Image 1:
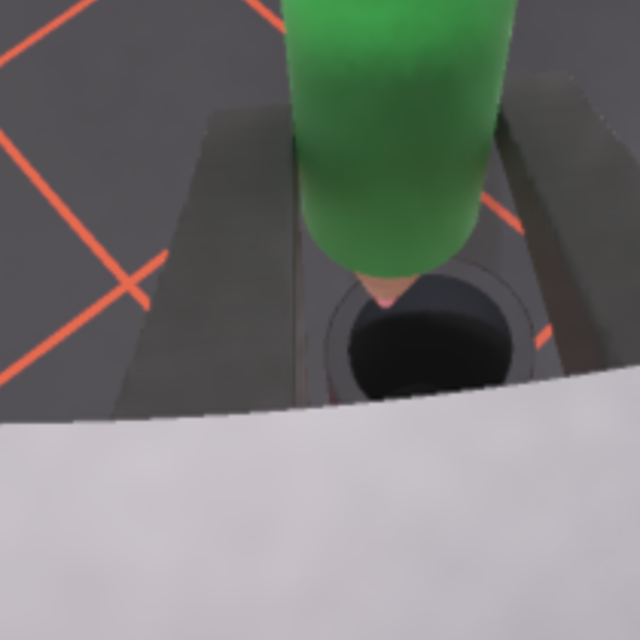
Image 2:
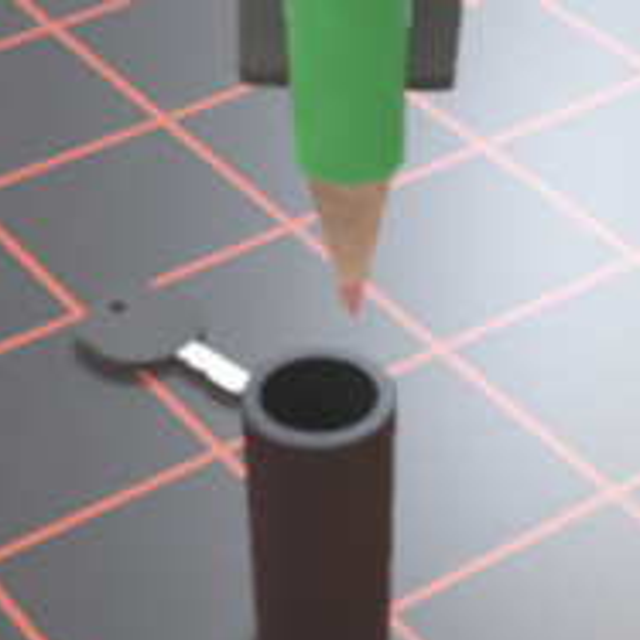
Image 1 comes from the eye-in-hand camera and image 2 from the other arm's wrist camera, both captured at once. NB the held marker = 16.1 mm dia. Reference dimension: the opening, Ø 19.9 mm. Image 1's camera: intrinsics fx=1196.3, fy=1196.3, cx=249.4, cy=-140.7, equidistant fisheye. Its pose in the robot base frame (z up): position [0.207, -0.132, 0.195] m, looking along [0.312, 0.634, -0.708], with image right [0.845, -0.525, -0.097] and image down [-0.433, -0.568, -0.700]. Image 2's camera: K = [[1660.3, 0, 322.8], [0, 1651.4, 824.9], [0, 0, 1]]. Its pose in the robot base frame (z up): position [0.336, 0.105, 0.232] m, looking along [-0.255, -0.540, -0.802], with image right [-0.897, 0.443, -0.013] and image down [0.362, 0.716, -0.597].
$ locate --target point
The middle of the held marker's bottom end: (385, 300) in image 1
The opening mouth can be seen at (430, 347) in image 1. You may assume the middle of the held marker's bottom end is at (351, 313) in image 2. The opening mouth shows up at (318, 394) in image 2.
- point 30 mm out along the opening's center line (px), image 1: (439, 239)
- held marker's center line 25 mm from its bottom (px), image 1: (390, 201)
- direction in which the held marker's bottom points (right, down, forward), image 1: [0.08, 0.67, 0.74]
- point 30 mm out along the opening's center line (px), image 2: (315, 231)
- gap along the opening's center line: 15.8 mm
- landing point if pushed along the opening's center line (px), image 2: (351, 395)
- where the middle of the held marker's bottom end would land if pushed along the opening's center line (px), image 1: (385, 351)
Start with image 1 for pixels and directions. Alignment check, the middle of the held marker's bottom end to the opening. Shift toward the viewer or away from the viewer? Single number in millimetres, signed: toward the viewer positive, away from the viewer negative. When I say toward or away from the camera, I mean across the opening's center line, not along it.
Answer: -0.6
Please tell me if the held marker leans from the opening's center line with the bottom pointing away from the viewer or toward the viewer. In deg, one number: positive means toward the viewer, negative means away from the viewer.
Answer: -2
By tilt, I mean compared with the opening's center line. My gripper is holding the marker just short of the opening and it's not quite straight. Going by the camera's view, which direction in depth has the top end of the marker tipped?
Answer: Toward the camera
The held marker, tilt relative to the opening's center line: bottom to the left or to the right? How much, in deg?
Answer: 1 degree left
